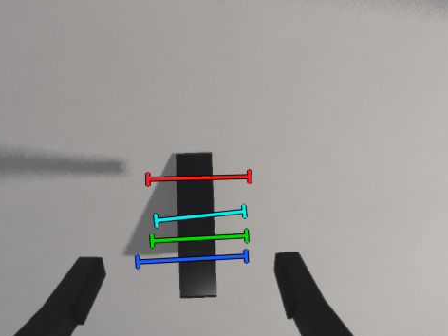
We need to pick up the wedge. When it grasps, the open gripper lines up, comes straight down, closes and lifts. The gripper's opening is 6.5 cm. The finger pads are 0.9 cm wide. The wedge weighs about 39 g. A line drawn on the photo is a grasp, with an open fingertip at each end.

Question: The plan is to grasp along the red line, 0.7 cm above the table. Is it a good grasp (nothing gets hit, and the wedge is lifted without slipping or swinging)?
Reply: Yes
